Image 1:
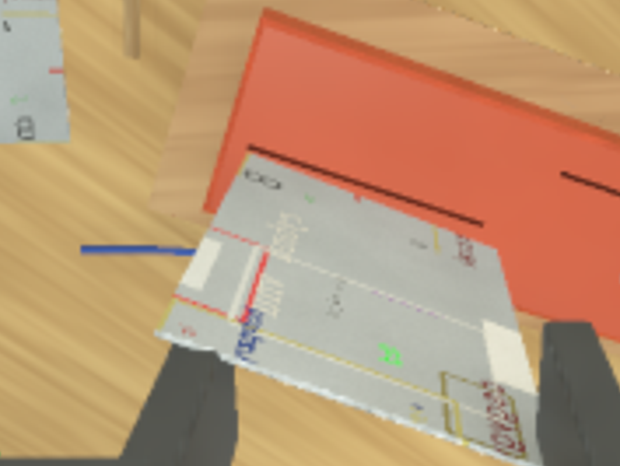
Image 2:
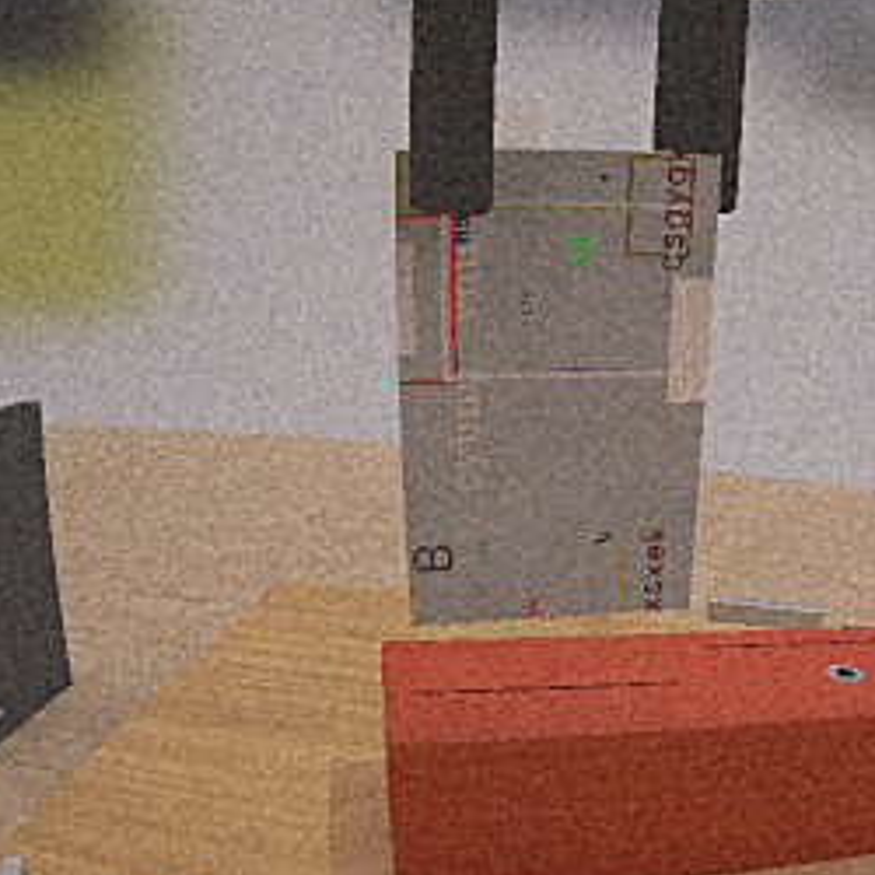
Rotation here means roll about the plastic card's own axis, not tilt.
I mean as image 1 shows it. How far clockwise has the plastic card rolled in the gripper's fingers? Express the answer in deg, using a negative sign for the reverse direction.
22
